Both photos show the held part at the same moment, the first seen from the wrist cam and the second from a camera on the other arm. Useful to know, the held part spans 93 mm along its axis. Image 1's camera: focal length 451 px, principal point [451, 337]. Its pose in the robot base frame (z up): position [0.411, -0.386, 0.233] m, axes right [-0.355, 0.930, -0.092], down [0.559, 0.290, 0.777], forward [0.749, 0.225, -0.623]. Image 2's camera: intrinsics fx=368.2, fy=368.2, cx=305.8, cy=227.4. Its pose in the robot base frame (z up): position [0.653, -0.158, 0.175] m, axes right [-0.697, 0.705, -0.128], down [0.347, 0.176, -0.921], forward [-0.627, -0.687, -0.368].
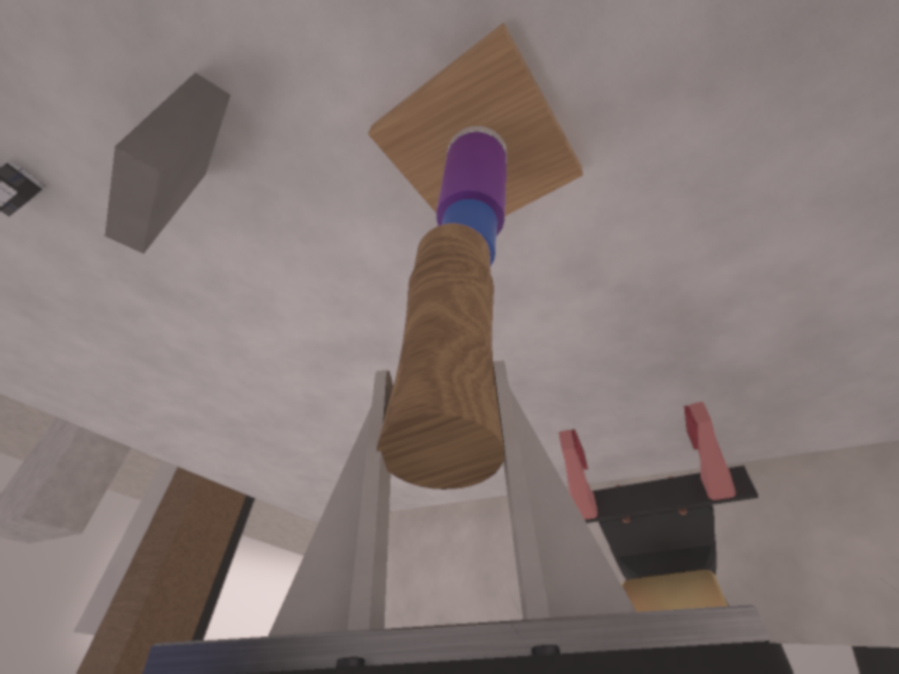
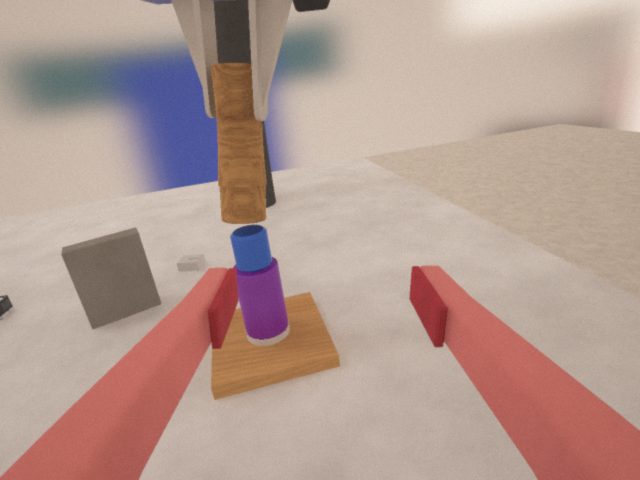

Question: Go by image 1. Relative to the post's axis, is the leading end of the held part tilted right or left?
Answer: Left
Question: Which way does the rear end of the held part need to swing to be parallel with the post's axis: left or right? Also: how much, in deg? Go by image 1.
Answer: Left, 2°
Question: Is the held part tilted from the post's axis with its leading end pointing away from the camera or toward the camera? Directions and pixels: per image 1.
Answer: Away
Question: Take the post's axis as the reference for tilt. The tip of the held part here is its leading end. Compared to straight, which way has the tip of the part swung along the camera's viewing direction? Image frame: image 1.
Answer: Away from the camera
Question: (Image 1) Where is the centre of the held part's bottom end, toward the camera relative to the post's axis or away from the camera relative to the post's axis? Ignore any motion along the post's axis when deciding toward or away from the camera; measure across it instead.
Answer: Toward
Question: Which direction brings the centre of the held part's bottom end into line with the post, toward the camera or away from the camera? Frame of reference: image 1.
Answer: Away
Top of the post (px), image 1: [466, 257]
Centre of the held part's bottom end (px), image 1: [453, 256]
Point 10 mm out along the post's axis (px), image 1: [464, 274]
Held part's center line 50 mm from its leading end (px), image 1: [447, 339]
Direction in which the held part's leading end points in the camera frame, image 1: [0.04, -0.65, 0.75]
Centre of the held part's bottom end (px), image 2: [244, 219]
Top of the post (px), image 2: [247, 230]
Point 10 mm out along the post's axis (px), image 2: [245, 216]
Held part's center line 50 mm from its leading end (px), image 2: [240, 141]
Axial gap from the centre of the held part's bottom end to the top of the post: 5.6 mm
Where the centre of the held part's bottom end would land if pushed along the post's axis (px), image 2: [245, 227]
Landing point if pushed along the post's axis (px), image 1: [454, 247]
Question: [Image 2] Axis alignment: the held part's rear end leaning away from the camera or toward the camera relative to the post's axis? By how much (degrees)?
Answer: Away, 7°
